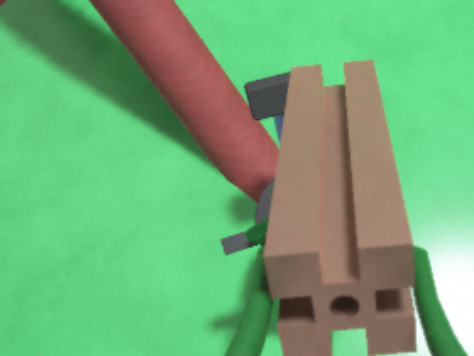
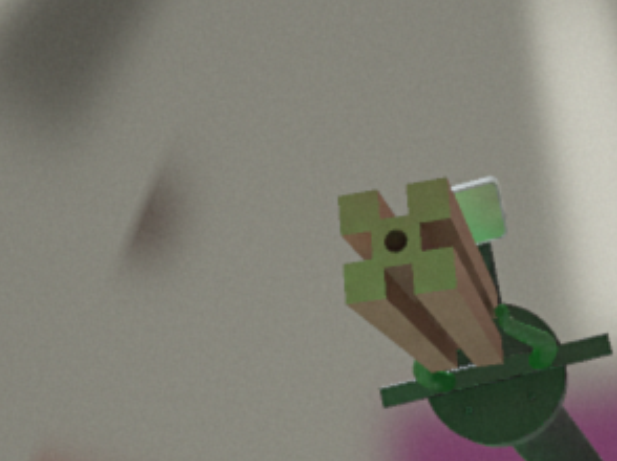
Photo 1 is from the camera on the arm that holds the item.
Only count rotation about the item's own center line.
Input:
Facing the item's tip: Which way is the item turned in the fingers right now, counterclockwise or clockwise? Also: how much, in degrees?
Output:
Clockwise, 7 degrees
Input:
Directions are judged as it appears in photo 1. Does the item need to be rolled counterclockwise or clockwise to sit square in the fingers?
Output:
Clockwise
